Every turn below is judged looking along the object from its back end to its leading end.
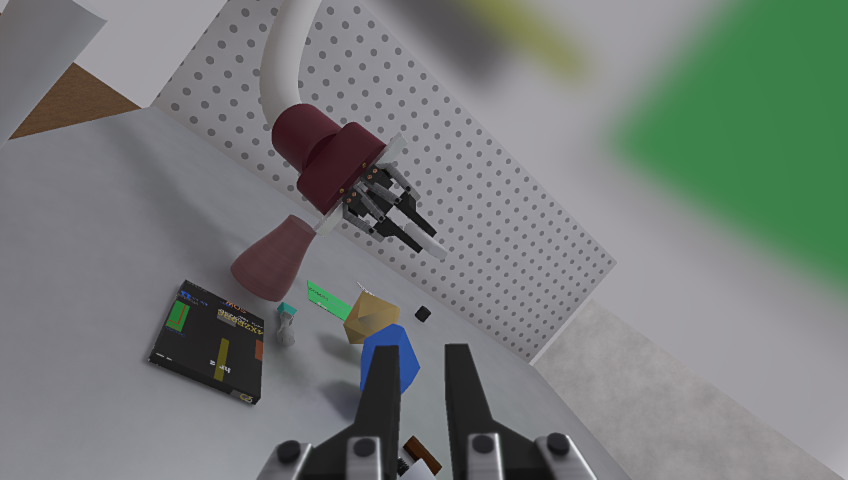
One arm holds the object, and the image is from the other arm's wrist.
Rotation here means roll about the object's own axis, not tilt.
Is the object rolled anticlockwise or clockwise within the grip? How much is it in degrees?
clockwise, 6°

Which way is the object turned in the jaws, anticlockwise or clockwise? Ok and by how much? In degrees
clockwise, 6°
